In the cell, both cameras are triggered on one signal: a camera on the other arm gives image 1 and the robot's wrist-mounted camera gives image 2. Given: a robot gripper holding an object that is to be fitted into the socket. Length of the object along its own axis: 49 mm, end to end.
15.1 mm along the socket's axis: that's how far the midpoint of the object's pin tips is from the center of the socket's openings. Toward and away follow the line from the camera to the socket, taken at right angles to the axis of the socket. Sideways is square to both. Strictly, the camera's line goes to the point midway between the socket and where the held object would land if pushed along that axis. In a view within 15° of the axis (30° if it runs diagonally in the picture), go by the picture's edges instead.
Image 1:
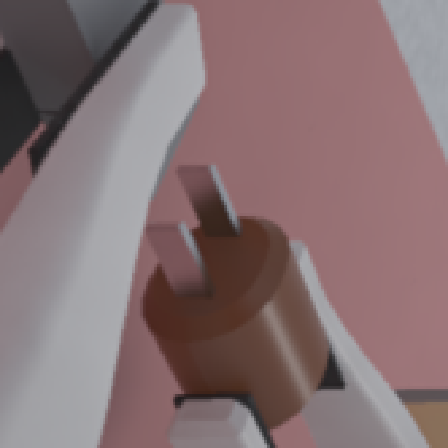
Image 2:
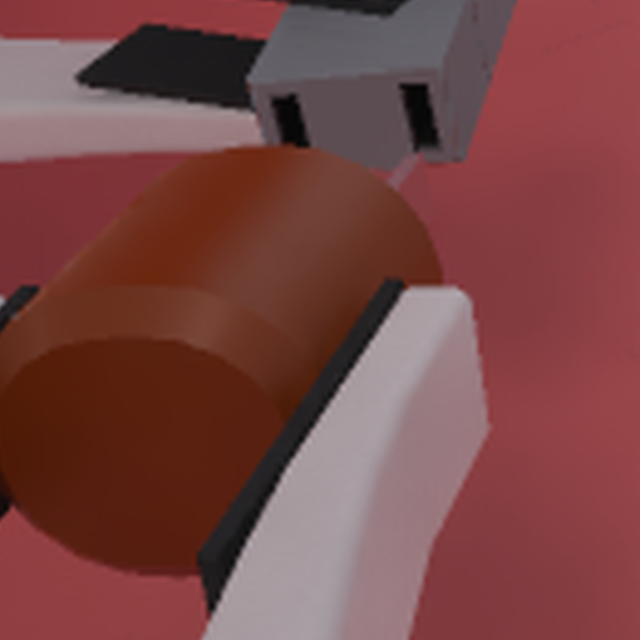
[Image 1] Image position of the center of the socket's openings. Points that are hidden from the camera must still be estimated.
(142, 148)

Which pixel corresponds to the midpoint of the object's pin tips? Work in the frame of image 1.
(179, 194)

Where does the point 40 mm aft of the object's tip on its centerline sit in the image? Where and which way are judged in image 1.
(251, 349)

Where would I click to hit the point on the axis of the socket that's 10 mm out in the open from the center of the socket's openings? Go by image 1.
(159, 189)

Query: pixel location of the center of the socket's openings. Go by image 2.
(356, 123)

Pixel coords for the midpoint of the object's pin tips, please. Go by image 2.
(355, 187)

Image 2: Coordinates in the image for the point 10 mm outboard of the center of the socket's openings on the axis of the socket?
(335, 171)

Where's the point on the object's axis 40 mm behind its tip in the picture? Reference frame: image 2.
(193, 394)

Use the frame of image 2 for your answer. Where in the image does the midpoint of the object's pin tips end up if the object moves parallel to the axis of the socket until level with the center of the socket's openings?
(385, 114)

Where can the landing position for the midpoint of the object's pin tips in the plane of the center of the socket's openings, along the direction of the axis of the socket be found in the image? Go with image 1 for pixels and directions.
(154, 133)

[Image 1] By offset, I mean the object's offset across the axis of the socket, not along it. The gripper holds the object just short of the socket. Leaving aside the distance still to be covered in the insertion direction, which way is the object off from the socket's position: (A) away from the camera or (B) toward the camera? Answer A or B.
A

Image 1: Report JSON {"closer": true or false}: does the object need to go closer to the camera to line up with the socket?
{"closer": true}

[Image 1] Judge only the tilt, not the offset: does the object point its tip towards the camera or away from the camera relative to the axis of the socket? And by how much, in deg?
Away, 8 deg

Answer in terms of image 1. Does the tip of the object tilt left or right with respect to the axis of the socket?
Left

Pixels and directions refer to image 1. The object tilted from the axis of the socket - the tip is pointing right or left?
Left

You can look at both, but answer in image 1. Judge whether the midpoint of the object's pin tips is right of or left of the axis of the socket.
Right

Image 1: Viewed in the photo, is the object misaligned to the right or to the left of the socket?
Right

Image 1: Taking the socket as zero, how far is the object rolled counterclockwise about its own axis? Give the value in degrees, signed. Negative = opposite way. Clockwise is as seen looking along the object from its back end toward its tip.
0

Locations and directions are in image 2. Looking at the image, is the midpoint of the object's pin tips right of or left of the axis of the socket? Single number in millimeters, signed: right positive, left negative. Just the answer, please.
2

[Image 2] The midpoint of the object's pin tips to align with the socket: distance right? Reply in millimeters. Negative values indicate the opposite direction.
-2
